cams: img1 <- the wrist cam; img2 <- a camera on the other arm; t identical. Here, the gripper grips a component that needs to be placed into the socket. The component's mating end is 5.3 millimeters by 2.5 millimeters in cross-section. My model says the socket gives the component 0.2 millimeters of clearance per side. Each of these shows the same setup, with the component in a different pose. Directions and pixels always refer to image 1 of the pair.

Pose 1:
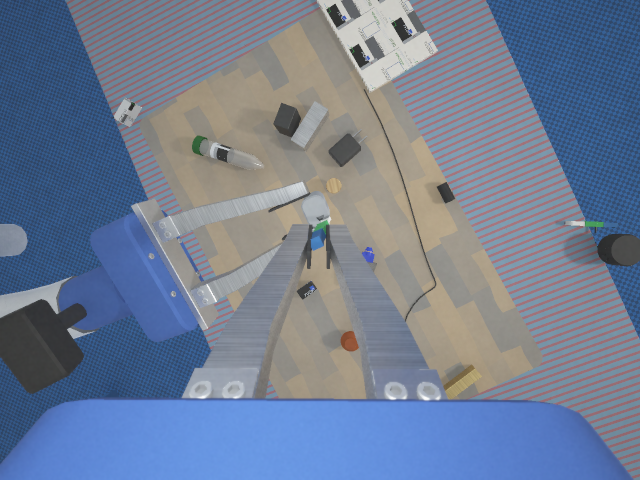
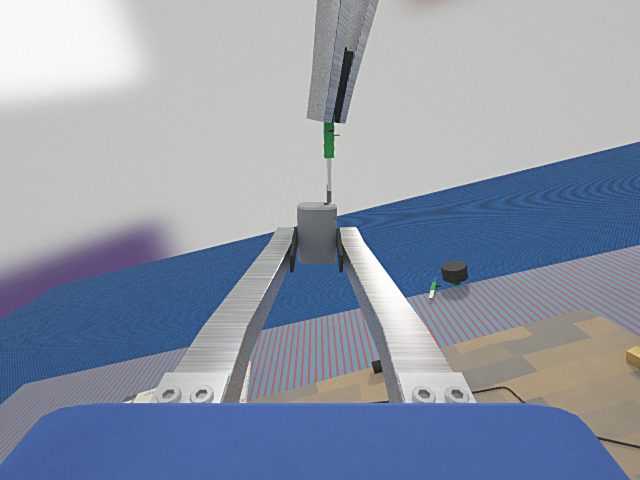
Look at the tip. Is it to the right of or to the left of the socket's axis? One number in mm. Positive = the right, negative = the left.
4.5

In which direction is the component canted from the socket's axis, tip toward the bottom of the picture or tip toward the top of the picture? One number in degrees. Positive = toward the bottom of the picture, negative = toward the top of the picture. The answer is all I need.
-1.7

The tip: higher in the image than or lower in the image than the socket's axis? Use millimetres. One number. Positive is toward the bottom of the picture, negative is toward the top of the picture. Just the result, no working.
-0.4

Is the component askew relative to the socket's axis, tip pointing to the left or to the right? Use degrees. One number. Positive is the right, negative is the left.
5.9
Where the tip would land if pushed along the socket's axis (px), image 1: (327, 217)

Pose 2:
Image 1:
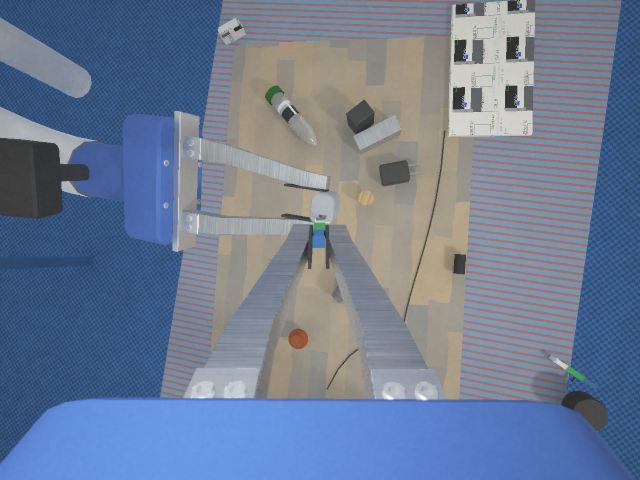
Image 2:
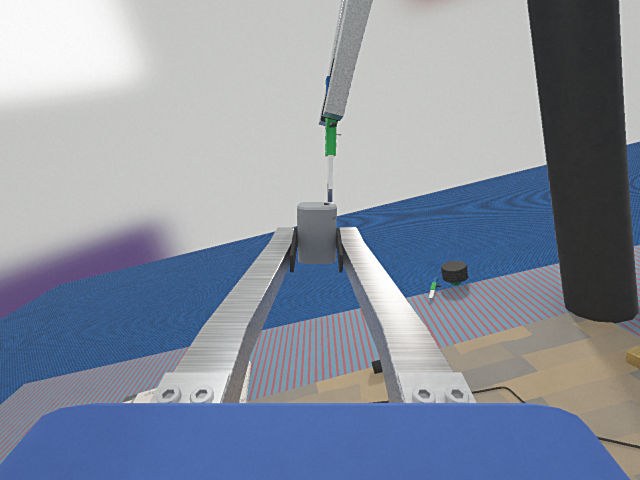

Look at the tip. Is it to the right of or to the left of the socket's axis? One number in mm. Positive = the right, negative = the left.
-1.7

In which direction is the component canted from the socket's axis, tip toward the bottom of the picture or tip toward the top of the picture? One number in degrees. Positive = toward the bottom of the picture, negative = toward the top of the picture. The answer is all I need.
-2.0

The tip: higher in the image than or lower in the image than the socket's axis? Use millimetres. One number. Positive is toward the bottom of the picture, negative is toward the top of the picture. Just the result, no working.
1.4

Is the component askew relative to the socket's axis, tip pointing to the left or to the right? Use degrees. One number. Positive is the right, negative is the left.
-10.6
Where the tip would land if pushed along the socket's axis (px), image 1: (320, 219)

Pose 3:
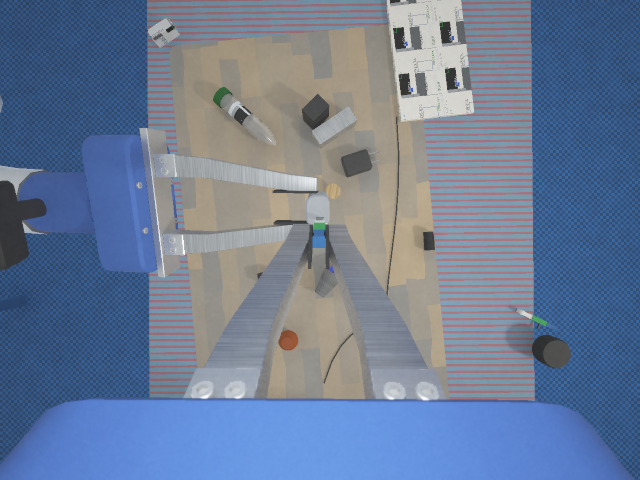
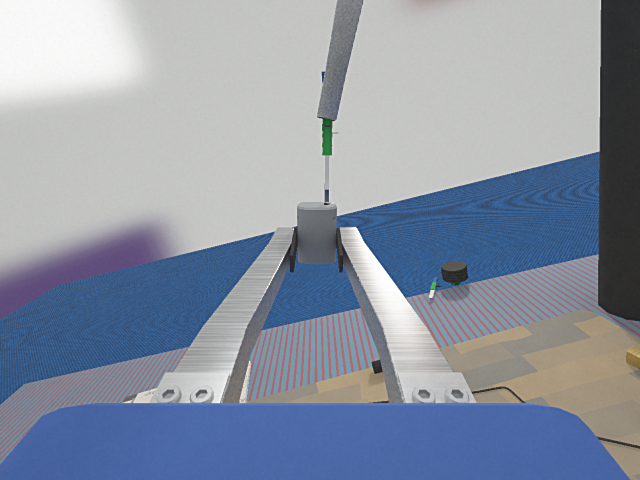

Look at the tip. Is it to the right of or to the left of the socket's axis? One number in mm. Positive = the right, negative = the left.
0.0

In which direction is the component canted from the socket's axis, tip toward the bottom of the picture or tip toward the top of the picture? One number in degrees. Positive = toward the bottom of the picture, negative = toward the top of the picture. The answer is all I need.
0.0

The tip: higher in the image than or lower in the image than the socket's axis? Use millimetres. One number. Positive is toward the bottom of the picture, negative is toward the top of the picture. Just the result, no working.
0.0

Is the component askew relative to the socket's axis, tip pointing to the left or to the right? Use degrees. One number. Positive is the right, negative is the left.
0.0
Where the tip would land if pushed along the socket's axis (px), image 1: (319, 219)
